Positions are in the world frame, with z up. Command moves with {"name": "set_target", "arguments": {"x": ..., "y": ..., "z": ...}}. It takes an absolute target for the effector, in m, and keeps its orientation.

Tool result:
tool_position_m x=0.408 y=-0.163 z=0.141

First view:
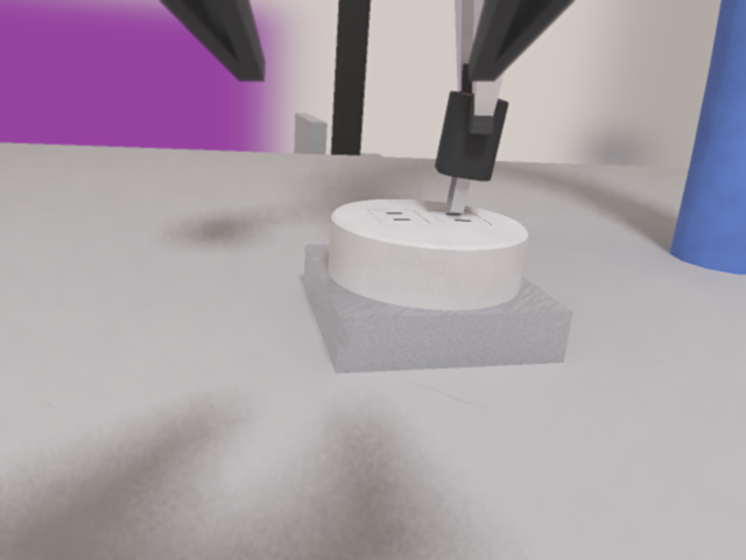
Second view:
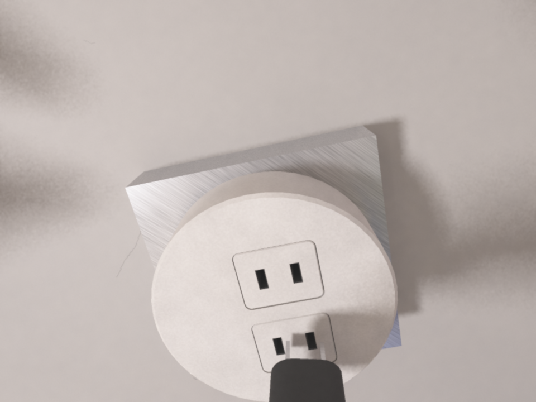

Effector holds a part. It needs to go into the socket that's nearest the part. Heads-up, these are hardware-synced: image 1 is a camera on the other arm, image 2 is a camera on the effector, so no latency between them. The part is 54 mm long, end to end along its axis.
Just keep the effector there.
{"name": "set_target", "arguments": {"x": 0.408, "y": -0.163, "z": 0.141}}
